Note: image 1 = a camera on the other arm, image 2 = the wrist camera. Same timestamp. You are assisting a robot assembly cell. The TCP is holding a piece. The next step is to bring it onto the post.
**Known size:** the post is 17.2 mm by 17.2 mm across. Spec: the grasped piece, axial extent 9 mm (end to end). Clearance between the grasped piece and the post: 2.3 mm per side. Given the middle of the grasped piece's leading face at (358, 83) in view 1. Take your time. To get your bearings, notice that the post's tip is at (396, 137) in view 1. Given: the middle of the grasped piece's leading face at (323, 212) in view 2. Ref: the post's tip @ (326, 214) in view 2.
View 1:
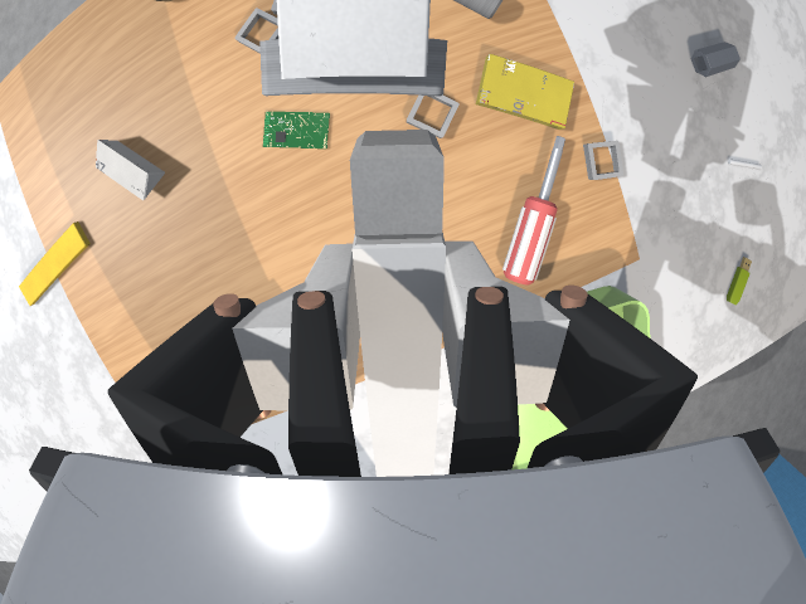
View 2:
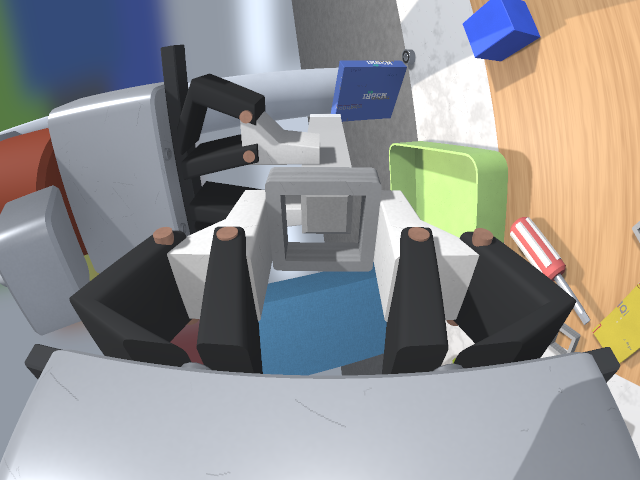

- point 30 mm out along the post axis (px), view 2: (327, 270)
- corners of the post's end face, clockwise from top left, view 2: (306, 196), (347, 197), (345, 231), (307, 231)
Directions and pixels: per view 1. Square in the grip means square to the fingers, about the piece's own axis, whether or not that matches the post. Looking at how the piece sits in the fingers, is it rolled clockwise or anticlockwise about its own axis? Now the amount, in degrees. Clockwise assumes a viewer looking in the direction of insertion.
0 degrees
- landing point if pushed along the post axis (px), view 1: (360, 139)
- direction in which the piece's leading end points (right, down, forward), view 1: [-0.04, 0.81, 0.58]
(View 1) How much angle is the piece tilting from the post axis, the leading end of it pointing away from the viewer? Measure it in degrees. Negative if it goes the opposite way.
+1
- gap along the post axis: 11.3 mm
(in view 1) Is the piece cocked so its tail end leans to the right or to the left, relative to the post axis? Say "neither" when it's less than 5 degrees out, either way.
neither
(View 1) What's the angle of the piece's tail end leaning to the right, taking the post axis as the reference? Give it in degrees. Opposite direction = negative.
+3
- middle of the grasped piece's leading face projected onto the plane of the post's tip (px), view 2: (323, 195)
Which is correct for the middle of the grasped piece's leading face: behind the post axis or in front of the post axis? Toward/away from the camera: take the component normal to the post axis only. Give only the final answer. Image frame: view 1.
in front
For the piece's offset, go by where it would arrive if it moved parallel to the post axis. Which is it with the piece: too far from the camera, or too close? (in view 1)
Too close to the camera, 0.9 mm.
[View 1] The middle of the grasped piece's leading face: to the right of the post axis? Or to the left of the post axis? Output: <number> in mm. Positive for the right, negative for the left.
-7.0
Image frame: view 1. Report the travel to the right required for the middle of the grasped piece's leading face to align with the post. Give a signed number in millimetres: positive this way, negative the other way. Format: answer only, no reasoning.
+7.0
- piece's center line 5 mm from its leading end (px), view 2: (323, 221)
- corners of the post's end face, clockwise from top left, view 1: (365, 131), (427, 129), (432, 144), (360, 146)
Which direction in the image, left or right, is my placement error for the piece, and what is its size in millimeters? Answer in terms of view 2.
Left, 1.1 mm
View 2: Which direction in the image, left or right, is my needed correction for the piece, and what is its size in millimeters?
Right, 1.1 mm
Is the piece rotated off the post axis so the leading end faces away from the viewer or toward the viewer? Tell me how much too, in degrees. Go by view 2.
toward, 3 degrees
